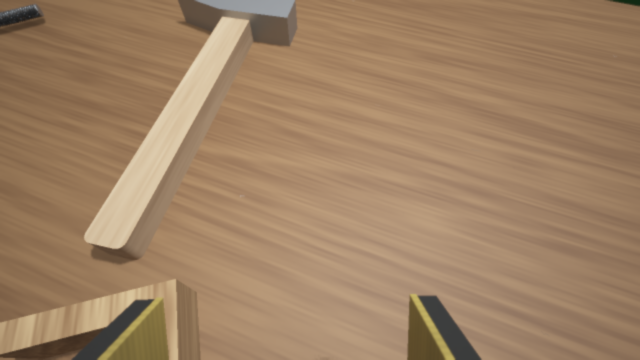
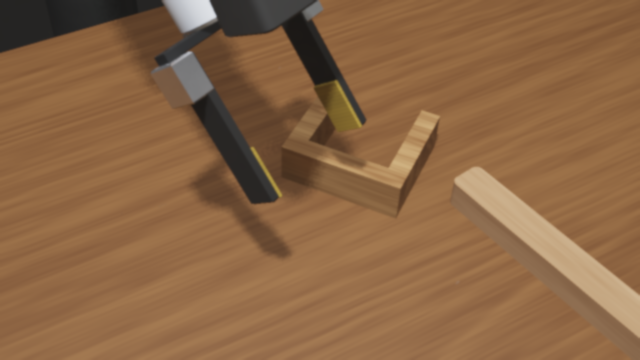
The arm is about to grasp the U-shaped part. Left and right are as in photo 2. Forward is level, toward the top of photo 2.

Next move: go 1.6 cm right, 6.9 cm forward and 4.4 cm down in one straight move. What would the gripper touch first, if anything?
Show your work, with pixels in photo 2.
Path of the gripper's tip: [311, 162] to [333, 137]
Height above the table: 8.5 cm to 4.1 cm
Nothing is in the way.
Answer: Nothing
